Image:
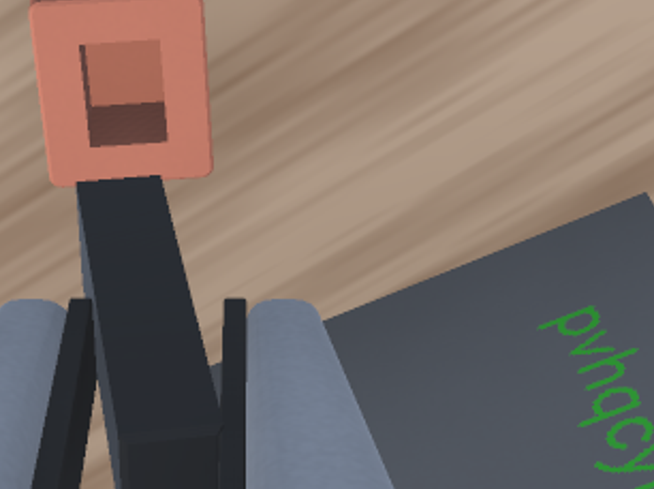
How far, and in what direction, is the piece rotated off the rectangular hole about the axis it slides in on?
2.5 degrees clockwise

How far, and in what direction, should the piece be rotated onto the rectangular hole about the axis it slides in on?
2.5 degrees counterclockwise

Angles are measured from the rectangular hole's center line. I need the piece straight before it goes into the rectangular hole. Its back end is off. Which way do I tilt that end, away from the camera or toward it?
Toward the camera.

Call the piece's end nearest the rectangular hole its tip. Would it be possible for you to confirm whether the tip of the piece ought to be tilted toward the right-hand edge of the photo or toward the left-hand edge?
It ought to be tilted toward the right-hand edge.

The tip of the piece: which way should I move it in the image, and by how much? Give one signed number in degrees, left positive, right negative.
-6.1°

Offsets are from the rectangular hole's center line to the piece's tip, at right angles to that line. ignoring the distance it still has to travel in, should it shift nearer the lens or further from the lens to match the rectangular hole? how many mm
nearer the lens, 1.6 mm

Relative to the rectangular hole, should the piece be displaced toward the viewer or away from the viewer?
Toward the viewer

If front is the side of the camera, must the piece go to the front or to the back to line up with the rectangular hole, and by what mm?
To the front, 1.6 mm.
